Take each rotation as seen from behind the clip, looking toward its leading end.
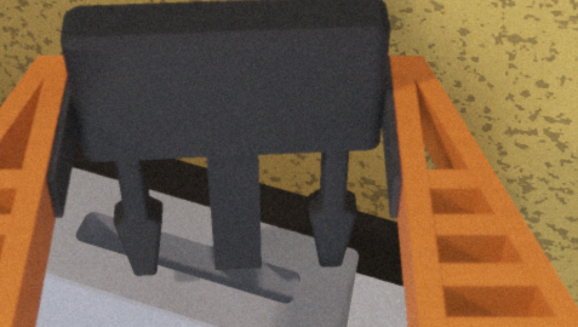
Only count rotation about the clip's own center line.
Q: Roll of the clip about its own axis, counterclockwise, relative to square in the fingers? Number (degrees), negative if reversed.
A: 3
